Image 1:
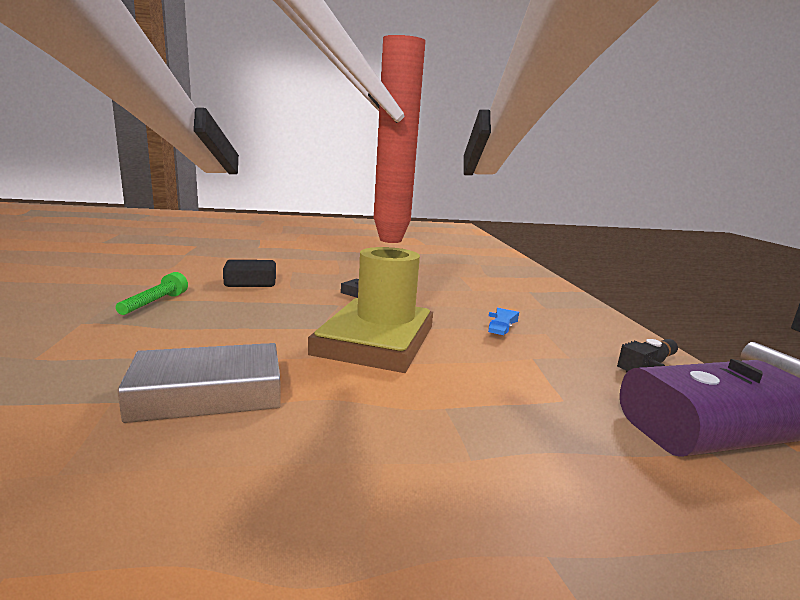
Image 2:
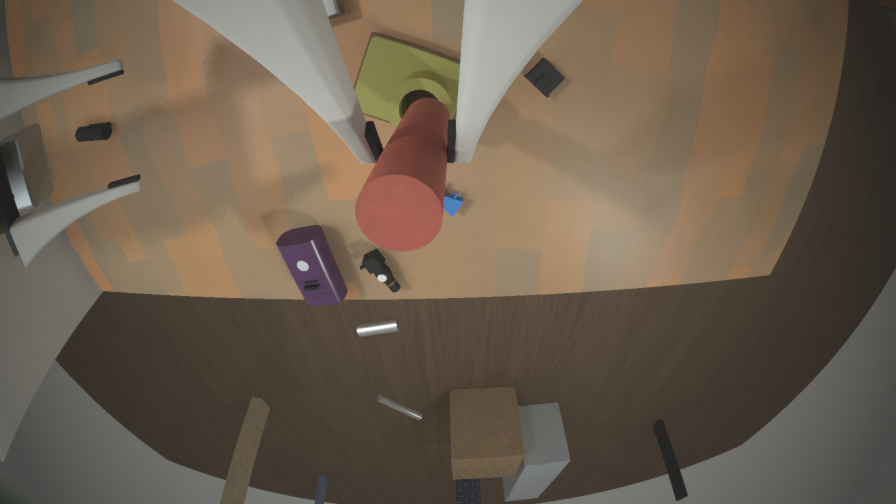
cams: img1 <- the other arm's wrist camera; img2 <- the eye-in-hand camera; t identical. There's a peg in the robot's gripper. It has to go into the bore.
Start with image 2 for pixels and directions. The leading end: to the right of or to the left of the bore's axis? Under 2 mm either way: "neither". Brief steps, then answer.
Leading end at [429, 113], bore at [419, 109]
Gap along the axis ≈ 6.3 mm
Pushed straight in, it lands at [430, 110]
Its miss has a component of 10.6 px right
Scale that way ≈ 1.97 px/mm
Offset = 10.6 / 1.97 = 5.4 mm
Final answer: Right

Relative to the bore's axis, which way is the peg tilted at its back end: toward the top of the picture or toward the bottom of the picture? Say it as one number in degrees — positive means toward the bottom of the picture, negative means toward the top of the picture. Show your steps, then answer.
Leading end at [429, 113]
50 mm back along its center line: [419, 145]
If it were straight, that would be at [424, 145]
The difference has a component of 0.1 px toward the bottom of the picture
At about 2.61 px/mm, that's 0.1 / 2.61 = 0.0 mm
Its back end leans asin(0.0 / 50) = 0° that way
Final answer: 0

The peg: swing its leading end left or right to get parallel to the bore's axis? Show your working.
Leading end at [429, 113]
50 mm back along its center line: [419, 145]
If it were straight, that would be at [424, 145]
The difference has a component of 5.3 px left
At about 2.79 px/mm, that's 5.3 / 2.79 = 1.9 mm
Its back end leans asin(1.9 / 50) = 2° that way, so its leading end points right
Final answer: Left
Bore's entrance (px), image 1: [389, 253]
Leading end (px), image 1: [390, 240]
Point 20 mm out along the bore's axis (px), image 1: [392, 217]
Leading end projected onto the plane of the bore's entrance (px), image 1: [390, 251]
